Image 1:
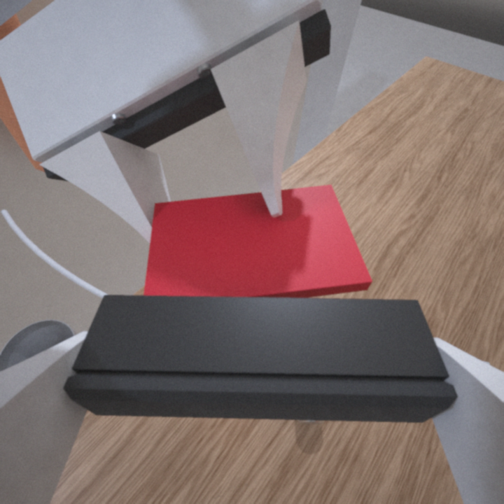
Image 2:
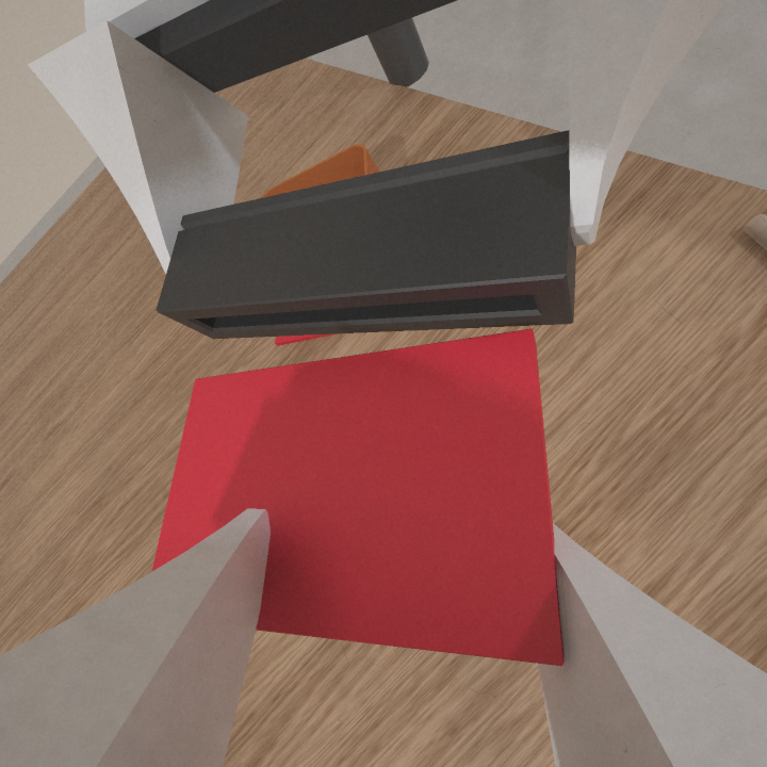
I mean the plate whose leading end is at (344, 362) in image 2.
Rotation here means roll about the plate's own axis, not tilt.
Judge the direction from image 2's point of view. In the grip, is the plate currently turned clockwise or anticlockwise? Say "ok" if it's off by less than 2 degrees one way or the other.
Anticlockwise

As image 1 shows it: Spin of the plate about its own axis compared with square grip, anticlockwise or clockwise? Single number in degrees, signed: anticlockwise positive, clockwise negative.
-22

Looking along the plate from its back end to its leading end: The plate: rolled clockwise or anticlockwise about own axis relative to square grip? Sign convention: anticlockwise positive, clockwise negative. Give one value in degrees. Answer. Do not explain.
+22

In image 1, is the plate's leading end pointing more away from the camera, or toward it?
Toward
